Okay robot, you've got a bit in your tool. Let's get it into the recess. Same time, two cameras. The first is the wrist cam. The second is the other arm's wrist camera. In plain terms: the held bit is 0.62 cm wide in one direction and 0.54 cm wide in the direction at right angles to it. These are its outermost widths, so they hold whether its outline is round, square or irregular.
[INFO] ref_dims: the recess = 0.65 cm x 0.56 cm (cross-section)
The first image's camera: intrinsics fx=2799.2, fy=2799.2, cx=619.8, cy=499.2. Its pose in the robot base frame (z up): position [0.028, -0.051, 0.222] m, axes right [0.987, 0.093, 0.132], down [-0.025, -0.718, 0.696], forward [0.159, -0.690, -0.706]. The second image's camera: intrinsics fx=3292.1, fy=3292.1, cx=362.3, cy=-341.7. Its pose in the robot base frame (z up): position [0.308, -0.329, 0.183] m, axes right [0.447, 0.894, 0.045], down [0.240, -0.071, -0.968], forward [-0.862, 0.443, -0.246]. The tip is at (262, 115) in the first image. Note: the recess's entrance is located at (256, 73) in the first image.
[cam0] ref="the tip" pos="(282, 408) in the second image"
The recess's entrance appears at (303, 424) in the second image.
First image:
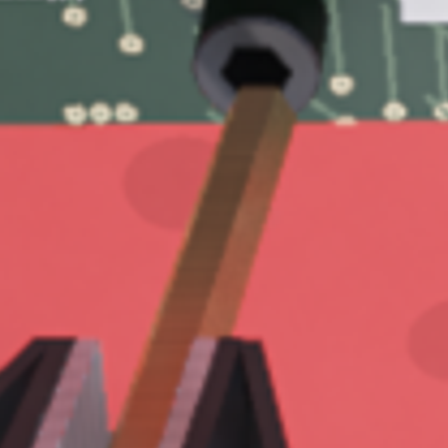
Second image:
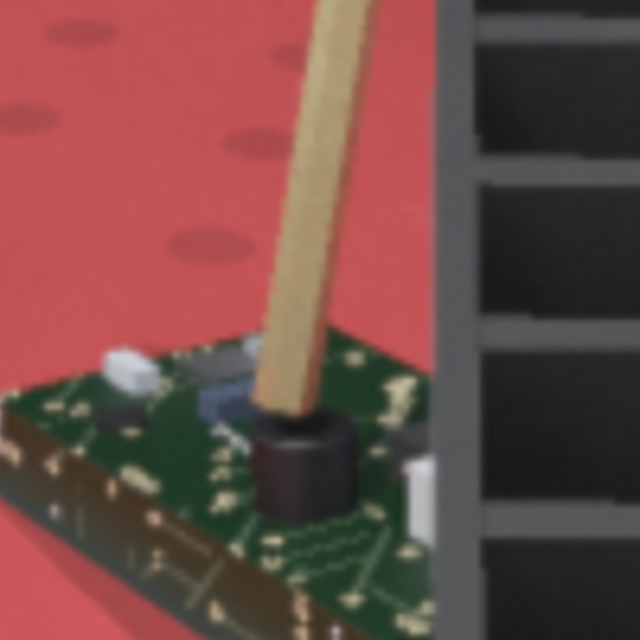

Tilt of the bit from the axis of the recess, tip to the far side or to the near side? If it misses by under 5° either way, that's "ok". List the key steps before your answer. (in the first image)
If it were straight, the bit would be seen about 38° from end-on
It's seen about 25° from end-on
Its back end leans 38 - 25 = 13° to the near side, so its tip points to the far side
So: Far side

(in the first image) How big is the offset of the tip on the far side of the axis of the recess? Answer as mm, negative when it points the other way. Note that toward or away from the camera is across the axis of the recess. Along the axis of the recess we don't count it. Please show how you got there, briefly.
The first image: tip at (262, 115), recess at (256, 73)
The second image: tip at (282, 408), recess at (303, 424)
Let g be the gap along the axis, d the offset away from the first image's camera, and s the offset to the right in the first image
s ≈ 1.1 mm
In the first image it looks 3.4 mm out along the axis: 0.6 g + 0.8 d = 3.4
In the second image it looks 1.6 mm out along the axis: 0.94 g - 0.11 d - 0.34 s = 1.6
Solving: g = 2.4 mm, d = 2.5 mm
So: 2.5

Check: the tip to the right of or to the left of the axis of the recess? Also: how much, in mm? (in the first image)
Right, 1.1 mm

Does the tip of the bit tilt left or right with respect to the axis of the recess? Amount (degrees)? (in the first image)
Right, 4°
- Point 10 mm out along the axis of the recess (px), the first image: (244, 145)
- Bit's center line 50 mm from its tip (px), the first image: (168, 401)
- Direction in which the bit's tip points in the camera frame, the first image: [0.02, -0.51, 0.86]
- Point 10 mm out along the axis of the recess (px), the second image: (300, 329)
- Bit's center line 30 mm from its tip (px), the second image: (331, 114)
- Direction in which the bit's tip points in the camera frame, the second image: [-0.16, 0.99, -0.01]
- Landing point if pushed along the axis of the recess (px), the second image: (283, 431)
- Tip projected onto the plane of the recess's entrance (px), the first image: (265, 98)
